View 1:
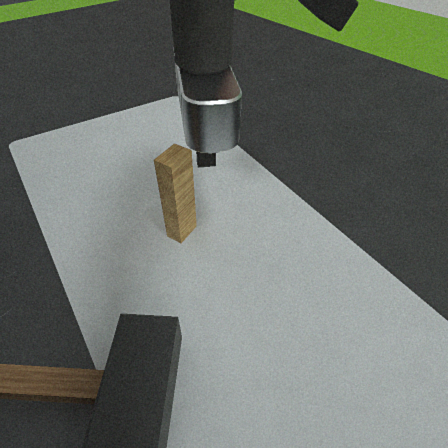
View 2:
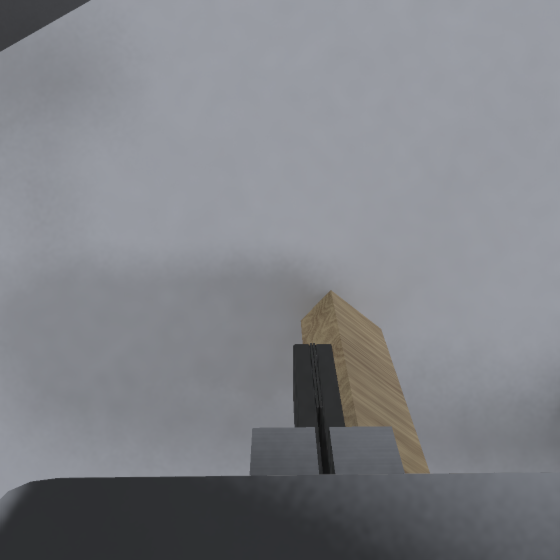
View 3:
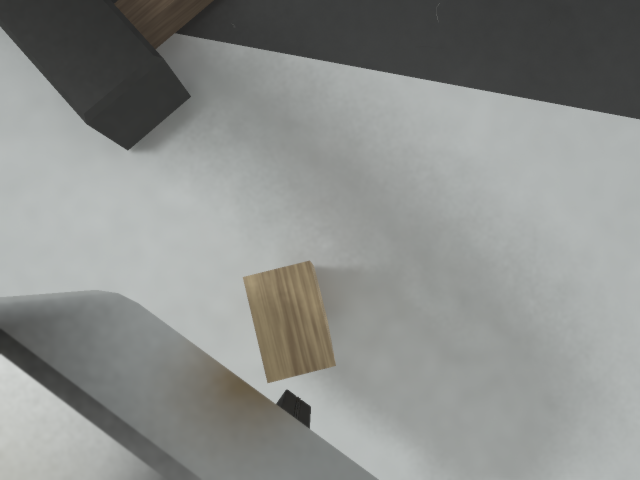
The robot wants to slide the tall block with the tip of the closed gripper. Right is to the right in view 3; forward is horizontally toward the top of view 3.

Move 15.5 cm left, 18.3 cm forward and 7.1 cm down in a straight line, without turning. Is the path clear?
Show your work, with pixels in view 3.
Path of the gripper's tip: (283, 420) to (33, 58)
Height above the table: 8.8 cm to 1.6 cm
After 2.4 cm, a finger hits the tall block at (267, 383).
Answer: No.
